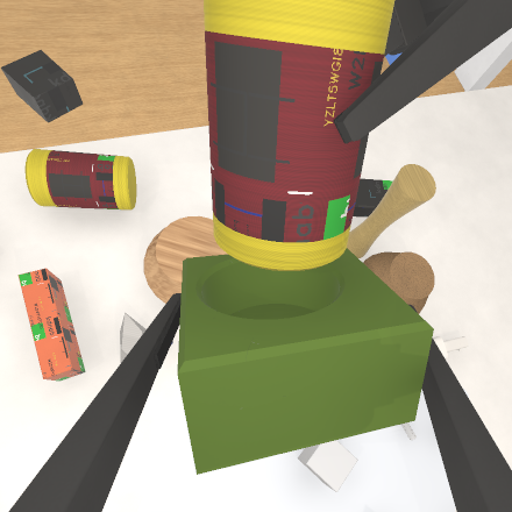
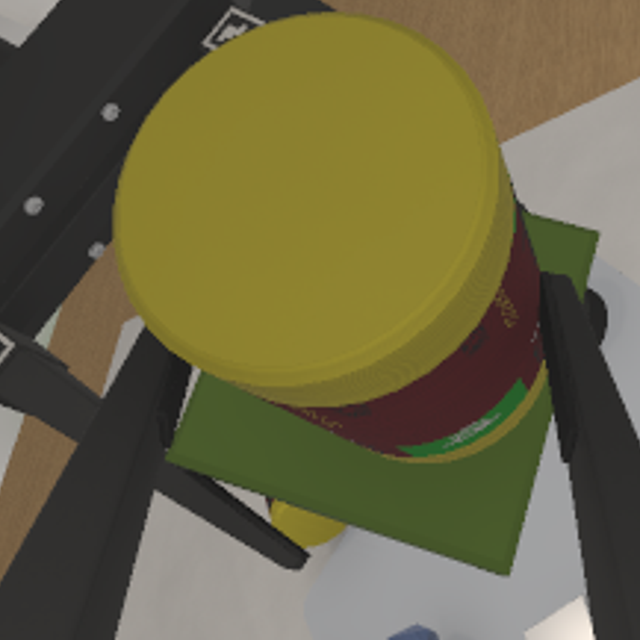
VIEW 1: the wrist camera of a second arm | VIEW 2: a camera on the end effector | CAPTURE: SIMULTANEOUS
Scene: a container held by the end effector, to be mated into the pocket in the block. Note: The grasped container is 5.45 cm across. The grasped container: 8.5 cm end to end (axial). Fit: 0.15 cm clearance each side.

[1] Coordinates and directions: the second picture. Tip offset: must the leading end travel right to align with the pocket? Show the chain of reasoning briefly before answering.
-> Leading end at (429, 336), pocket at (419, 326)
Gap along the axis ≈ 16.3 mm
Pushed straight in, it lands at (432, 354)
Its miss has a component of 13.3 px right
Scale that way ≈ 4.21 px/mm
Offset = 13.3 / 4.21 = 3.2 mm
Answer: No
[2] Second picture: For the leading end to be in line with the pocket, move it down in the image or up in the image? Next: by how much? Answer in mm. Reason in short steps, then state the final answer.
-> Leading end at (429, 336), pocket at (419, 326)
Gap along the axis ≈ 16.3 mm
Pushed straight in, it lands at (432, 354)
Its miss has a component of 28.7 px down in the image
Scale that way ≈ 4.12 px/mm
Offset = 28.7 / 4.12 = 7.0 mm
Answer: 7.0 mm up
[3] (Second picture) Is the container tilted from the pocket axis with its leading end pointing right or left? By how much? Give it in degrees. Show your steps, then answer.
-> Leading end at (429, 336)
50 mm back along its center line: (366, 263)
If it were straight, that would be at (415, 260)
The difference has a component of 49.9 px left
At about 5.96 px/mm, that's 49.9 / 5.96 = 8.4 mm
Its tail end leans asin(8.4 / 50) = 10° that way, so its leading end points right
Answer: 10° right
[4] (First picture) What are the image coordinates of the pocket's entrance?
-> (271, 279)
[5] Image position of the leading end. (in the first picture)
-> (281, 237)
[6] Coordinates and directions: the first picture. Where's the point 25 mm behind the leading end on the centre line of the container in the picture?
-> (286, 179)
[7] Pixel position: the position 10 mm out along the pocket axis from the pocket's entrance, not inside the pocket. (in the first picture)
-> (270, 257)
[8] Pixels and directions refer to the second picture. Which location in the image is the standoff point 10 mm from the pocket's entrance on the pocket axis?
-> (417, 314)
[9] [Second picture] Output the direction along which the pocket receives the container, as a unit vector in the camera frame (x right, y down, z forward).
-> [0.05, 0.37, 0.93]
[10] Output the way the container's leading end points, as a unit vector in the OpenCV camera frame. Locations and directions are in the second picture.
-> [0.22, 0.36, 0.91]
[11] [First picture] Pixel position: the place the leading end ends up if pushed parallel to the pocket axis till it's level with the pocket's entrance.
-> (282, 273)
